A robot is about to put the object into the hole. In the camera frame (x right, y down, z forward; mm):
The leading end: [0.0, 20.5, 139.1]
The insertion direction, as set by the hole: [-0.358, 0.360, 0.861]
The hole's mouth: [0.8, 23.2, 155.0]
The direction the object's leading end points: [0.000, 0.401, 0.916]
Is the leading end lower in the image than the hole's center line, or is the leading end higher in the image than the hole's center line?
Lower
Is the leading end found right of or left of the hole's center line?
Left
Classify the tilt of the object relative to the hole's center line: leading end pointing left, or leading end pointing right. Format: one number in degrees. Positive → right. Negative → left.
21
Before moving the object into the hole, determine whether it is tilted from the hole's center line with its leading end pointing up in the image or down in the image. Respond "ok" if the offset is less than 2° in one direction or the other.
ok
